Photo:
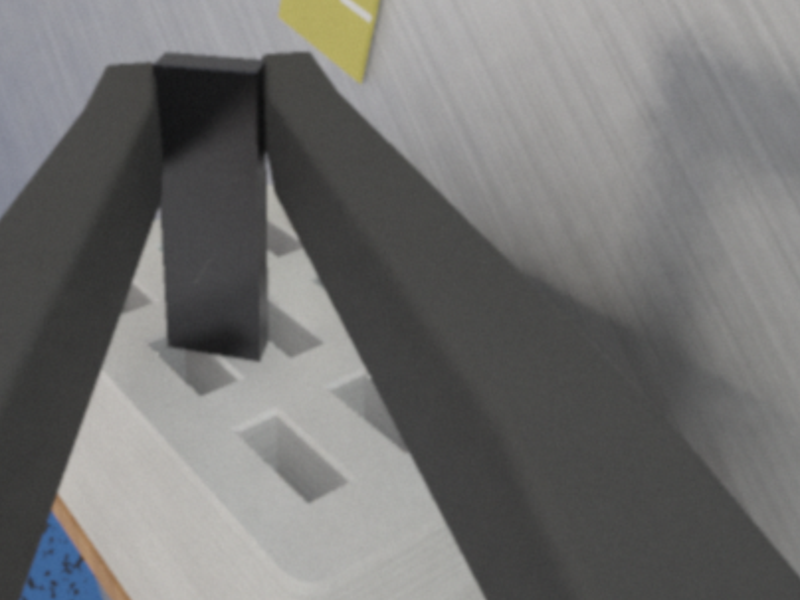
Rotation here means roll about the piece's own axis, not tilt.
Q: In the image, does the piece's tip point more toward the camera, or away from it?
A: away

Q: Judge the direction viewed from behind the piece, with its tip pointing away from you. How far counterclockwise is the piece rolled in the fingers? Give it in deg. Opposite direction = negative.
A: -19
